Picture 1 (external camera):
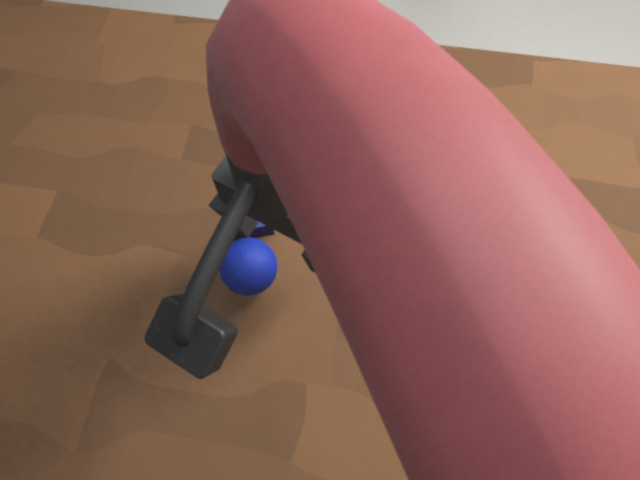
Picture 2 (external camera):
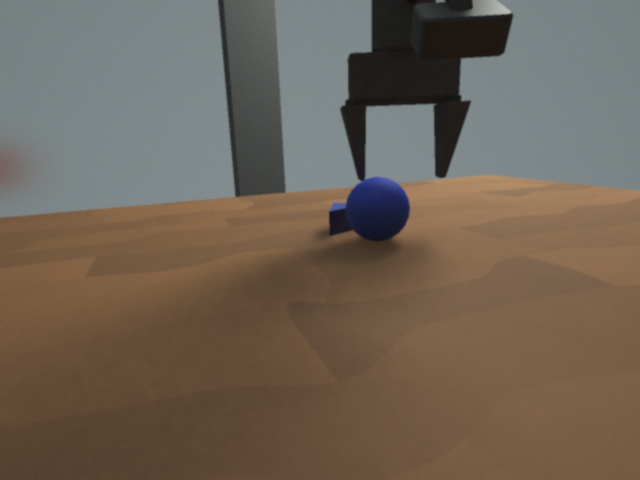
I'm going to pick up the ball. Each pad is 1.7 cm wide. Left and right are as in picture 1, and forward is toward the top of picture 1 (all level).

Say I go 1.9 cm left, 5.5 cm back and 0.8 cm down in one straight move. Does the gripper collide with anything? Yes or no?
Yes
